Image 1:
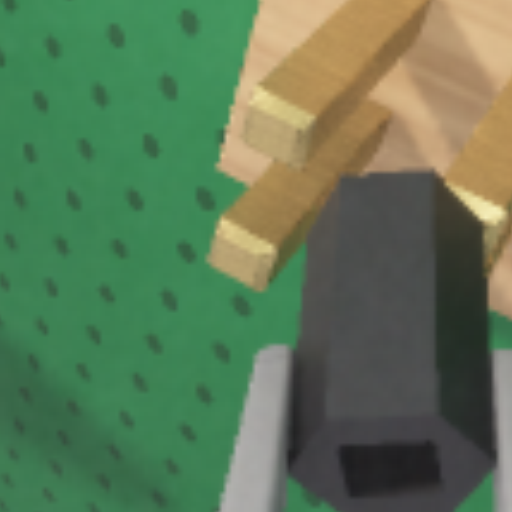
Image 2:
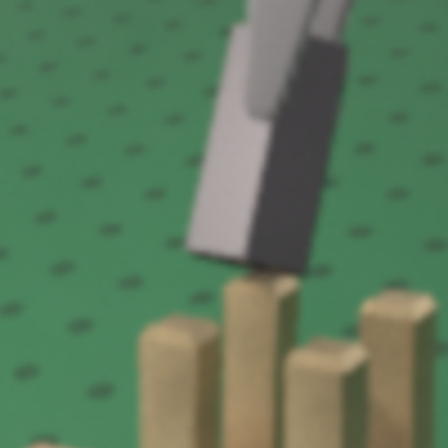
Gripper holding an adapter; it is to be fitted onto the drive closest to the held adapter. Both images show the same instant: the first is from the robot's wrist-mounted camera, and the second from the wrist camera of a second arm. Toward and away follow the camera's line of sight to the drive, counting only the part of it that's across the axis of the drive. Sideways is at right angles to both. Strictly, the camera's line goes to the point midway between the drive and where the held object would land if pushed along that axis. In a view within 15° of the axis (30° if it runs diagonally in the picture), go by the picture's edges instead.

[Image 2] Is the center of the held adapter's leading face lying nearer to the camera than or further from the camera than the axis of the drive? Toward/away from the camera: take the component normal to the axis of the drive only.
Nearer

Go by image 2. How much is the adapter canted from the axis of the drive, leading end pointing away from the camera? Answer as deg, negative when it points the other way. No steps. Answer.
-21

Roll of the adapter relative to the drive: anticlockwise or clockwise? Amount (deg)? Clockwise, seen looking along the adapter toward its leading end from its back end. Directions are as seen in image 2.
Anticlockwise, 21°

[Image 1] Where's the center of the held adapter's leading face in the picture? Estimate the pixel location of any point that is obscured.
[394, 226]

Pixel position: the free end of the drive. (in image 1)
[458, 229]

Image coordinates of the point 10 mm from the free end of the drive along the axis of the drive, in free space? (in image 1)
[428, 275]

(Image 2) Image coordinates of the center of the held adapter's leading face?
[246, 265]

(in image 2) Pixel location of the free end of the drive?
[261, 278]

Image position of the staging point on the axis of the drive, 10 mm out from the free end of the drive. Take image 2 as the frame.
[262, 218]

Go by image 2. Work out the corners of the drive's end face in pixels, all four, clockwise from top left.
[229, 280], [251, 268], [294, 275], [272, 287]

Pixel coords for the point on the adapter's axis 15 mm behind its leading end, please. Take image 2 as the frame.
[266, 173]

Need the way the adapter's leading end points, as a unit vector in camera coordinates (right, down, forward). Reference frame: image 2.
[-0.20, 0.96, -0.21]

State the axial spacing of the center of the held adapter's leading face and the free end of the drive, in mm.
3.9 mm

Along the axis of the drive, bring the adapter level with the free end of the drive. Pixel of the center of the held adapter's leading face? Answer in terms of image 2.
[246, 289]

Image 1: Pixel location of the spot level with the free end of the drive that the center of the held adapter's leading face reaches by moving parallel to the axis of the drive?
[406, 209]

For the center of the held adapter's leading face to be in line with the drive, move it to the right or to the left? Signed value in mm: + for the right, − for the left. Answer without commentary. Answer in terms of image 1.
6.7
